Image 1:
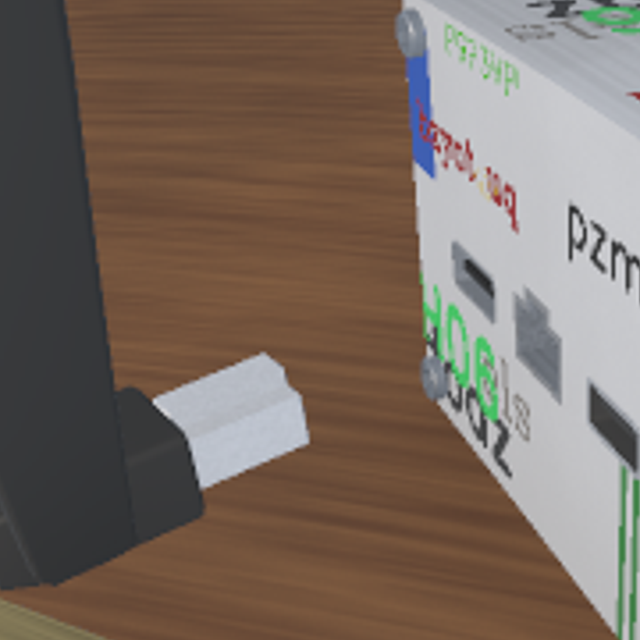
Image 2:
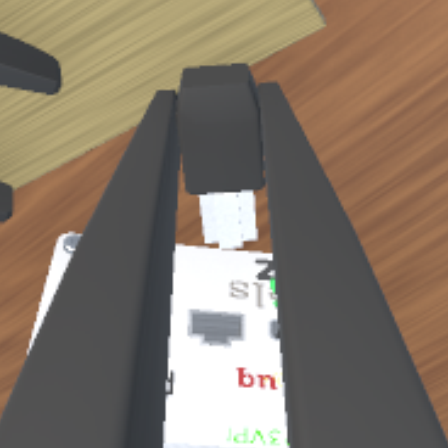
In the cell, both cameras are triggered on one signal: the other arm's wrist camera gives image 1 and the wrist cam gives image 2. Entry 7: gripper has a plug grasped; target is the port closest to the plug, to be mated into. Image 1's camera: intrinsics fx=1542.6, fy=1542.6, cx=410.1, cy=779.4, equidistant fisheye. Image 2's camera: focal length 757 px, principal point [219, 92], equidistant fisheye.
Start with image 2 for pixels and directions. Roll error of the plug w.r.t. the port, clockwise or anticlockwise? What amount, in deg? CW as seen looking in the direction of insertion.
1° anticlockwise
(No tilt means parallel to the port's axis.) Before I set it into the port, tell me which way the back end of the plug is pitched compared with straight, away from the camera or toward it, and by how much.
Away from the camera by 2°
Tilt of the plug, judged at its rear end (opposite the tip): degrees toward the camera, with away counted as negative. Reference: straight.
-2°
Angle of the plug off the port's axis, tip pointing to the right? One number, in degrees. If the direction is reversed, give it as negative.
12
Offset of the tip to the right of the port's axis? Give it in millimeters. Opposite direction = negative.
-0.3
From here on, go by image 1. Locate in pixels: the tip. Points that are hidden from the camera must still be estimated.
[283, 399]
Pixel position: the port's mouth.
[537, 347]
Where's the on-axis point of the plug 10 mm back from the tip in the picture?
[208, 431]
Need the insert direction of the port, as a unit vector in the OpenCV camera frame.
[0.94, -0.28, 0.20]
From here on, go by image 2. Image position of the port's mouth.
[216, 325]
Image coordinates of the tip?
[230, 233]
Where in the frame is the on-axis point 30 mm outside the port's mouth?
[230, 239]
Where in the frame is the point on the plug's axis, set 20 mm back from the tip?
[223, 159]
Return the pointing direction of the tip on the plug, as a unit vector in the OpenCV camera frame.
[0.09, 0.88, 0.46]
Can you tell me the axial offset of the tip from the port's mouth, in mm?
32.7
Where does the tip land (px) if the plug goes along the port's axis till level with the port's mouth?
[215, 327]
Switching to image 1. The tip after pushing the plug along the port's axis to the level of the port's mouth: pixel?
[538, 342]
